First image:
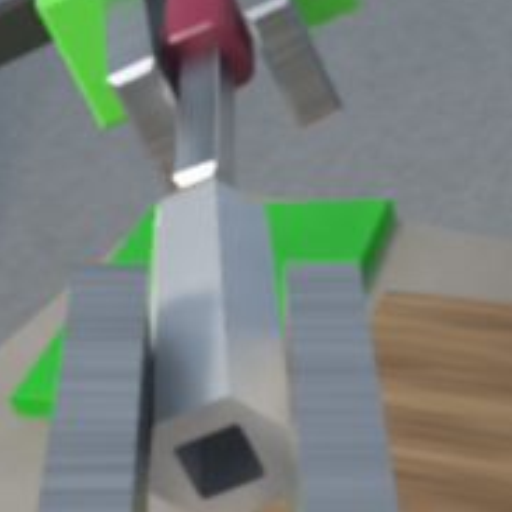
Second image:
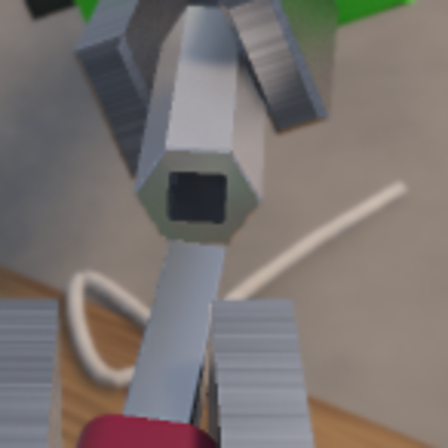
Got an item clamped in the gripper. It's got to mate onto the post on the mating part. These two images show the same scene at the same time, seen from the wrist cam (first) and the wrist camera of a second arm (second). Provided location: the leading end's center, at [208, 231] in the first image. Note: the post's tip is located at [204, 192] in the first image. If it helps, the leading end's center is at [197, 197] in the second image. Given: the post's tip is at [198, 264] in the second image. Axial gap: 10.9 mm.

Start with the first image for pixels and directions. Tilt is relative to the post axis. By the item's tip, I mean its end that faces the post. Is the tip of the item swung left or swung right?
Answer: It's swung left.

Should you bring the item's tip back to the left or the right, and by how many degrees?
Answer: The right, 2°

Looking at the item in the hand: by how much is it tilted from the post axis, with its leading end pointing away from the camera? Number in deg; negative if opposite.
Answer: 4

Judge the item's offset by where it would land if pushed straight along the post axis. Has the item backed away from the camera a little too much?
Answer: No
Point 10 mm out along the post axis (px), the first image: [203, 242]
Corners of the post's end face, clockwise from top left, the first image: [177, 184], [214, 169], [231, 200], [194, 214]
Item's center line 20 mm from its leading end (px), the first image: [214, 339]
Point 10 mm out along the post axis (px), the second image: [209, 216]
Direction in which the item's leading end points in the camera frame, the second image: [-0.11, 0.38, -0.92]
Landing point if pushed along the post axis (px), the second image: [184, 248]
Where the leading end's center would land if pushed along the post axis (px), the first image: [209, 177]
